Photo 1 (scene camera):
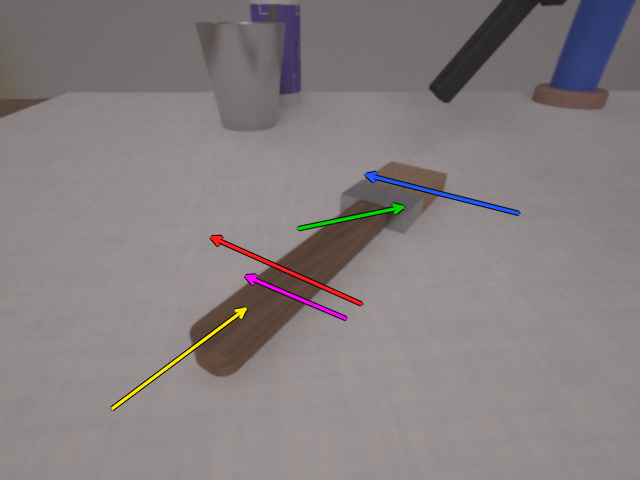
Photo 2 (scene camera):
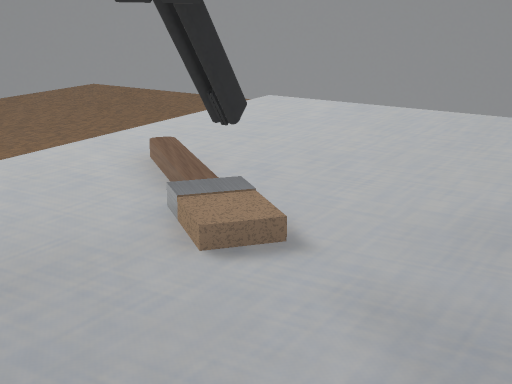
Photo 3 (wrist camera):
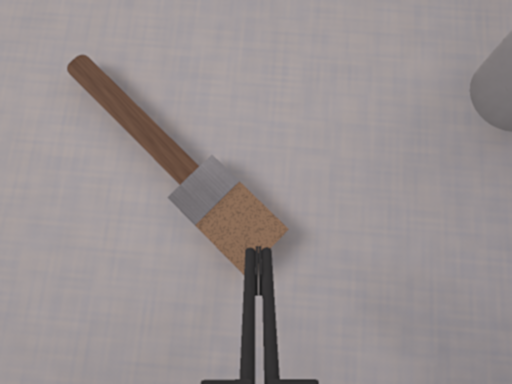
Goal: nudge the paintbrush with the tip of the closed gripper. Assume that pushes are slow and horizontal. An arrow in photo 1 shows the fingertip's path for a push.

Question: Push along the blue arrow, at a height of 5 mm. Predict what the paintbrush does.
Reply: It slides, and turns counterclockwise by about 30° (seen from above).
